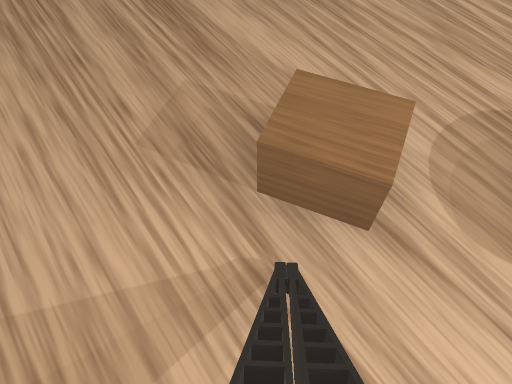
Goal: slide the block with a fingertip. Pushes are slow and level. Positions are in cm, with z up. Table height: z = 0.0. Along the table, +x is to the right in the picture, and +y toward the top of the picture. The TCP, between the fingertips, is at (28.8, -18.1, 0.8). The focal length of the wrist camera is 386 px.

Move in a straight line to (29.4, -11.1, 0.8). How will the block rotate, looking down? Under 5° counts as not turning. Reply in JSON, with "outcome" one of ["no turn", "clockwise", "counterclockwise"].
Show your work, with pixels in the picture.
The push goes from (285, 269) to (291, 156).
In the picture, it goes mostly up.
The center of mass is at (332, 148). Projected to the push's height, it's at (328, 164).
The push's line passes left of the center of mass.
Pushing up, left of the center of mass, turns it clockwise.
Answer: {"outcome": "clockwise"}

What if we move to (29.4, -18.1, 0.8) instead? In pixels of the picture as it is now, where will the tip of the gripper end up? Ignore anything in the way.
(299, 269)
